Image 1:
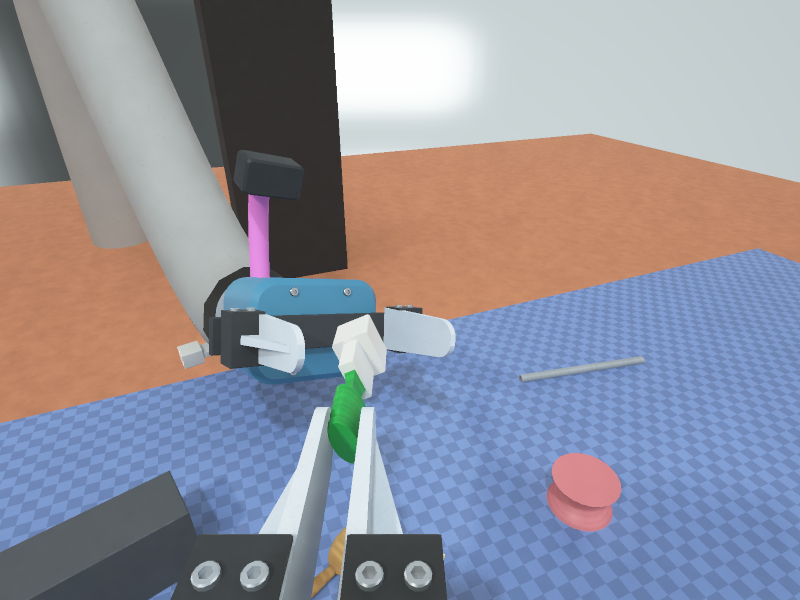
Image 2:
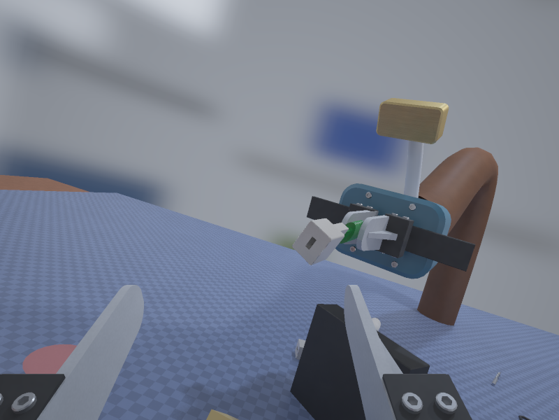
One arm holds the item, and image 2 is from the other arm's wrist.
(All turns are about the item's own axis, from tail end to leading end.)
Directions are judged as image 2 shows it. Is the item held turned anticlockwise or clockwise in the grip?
Clockwise

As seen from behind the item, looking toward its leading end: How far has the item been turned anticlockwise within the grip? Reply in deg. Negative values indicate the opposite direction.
24

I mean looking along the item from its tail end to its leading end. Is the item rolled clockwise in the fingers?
No

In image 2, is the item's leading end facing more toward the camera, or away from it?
Toward

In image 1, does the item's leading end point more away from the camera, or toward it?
Away
